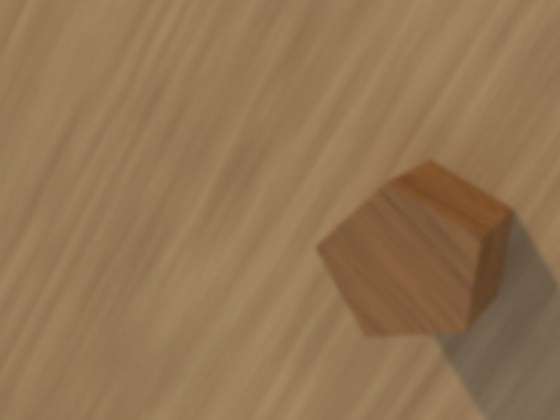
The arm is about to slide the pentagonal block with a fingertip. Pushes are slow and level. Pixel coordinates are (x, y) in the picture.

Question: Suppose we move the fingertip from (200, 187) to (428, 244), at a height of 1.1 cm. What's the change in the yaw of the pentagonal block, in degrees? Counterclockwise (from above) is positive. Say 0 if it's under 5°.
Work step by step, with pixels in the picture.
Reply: In the picture, it goes mostly right.
The center of mass is at (424, 251). Projected to the push's height, it's at (431, 246).
The push's line passes through the center of mass.
Pushing right, through the center of mass, slides it with almost no turn.
Answer: 0
